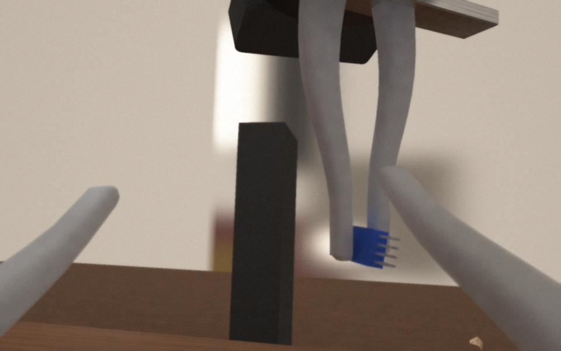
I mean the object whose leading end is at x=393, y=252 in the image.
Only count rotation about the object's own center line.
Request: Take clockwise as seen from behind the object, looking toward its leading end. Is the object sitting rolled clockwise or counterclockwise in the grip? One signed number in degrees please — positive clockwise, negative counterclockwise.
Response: -12.8
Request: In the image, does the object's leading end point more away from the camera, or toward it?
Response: Toward
